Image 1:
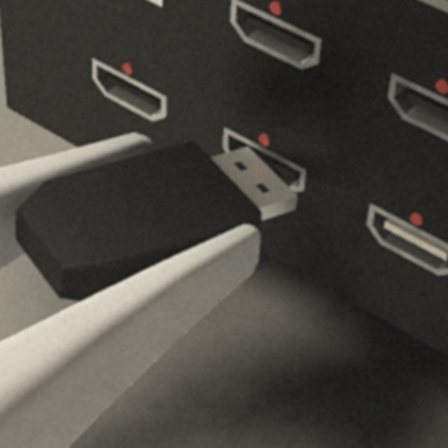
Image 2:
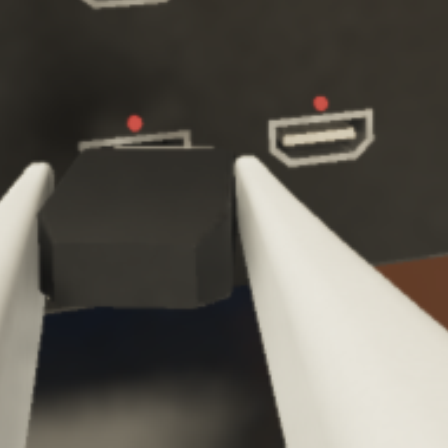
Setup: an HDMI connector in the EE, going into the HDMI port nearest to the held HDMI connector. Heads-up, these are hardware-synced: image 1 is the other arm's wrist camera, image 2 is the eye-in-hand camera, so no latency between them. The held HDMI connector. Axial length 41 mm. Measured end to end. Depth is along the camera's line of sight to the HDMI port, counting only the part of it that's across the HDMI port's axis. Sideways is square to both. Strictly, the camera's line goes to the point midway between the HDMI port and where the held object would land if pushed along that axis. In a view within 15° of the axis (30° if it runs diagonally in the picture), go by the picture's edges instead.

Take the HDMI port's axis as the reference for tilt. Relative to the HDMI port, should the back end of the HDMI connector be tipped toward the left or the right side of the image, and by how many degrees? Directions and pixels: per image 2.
Toward the right side, 20 degrees

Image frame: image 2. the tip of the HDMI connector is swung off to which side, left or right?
right

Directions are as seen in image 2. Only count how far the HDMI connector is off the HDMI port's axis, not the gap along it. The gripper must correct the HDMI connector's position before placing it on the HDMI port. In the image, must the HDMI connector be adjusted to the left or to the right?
To the left

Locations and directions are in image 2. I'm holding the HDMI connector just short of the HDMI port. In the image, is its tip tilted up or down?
Down

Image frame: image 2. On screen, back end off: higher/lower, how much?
Higher, 6°
